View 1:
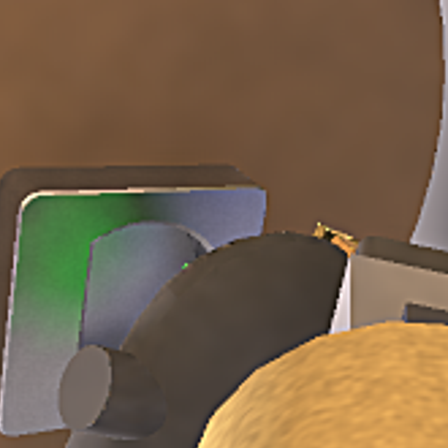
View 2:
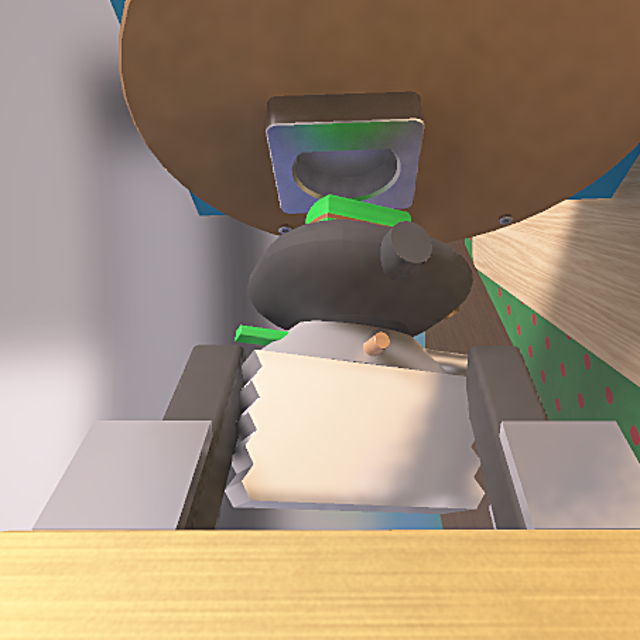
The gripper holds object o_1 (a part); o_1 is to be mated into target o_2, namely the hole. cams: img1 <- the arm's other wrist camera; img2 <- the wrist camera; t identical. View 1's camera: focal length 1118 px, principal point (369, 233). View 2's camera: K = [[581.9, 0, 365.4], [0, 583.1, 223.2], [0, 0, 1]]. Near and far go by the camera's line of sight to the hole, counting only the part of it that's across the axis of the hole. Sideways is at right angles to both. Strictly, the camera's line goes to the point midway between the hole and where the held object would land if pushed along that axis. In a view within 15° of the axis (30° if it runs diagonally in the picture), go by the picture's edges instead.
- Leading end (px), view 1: (187, 339)
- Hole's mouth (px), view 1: (137, 309)
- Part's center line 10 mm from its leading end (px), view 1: (217, 373)
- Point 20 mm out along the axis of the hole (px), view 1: (188, 367)
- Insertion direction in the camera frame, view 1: [-0.56, -0.41, 0.73]
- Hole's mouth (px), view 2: (346, 171)
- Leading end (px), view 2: (358, 217)
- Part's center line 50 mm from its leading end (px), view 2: (357, 387)
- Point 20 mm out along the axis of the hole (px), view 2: (349, 226)
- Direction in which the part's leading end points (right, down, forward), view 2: [0.00, -0.86, 0.51]
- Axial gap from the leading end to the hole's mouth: 16.4 mm
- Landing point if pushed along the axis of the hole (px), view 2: (355, 173)
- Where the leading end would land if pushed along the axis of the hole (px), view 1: (146, 294)
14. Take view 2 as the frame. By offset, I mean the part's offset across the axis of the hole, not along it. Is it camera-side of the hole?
No.
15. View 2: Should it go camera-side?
Yes.
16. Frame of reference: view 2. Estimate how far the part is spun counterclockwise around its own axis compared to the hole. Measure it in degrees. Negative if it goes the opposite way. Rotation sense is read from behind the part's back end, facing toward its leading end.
-22.4
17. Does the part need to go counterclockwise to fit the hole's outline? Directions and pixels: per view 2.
Yes
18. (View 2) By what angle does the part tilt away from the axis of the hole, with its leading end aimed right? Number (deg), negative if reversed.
3.5
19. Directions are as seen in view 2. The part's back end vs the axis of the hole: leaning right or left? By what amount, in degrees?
Left, 3.5°
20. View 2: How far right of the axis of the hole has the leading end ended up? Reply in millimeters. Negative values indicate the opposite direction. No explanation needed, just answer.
2.8
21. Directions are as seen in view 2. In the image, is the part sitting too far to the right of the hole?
Yes
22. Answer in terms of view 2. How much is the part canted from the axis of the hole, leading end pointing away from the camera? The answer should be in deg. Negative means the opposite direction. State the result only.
-1.8
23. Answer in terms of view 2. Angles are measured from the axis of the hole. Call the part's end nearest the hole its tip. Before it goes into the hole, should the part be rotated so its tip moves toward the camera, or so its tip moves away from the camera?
It should be rotated so its tip moves away from the camera.
